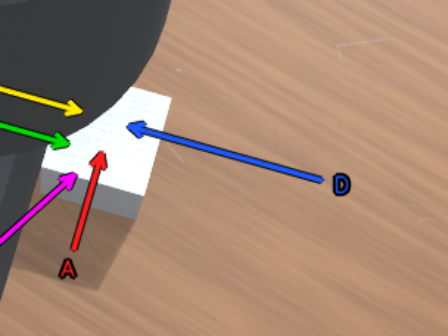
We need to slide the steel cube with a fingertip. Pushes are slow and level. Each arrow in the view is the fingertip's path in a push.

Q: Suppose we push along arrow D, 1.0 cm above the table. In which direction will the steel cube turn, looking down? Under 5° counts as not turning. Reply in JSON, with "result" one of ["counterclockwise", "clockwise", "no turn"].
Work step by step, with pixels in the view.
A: The push goes from (320, 180) to (130, 126).
In the view, it goes mostly left.
The center of mass is at (104, 146). Projected to the push's height, it's at (103, 150).
The push's line passes above the center of mass.
Pushing left, above the center of mass, turns it counterclockwise.
Answer: {"result": "counterclockwise"}
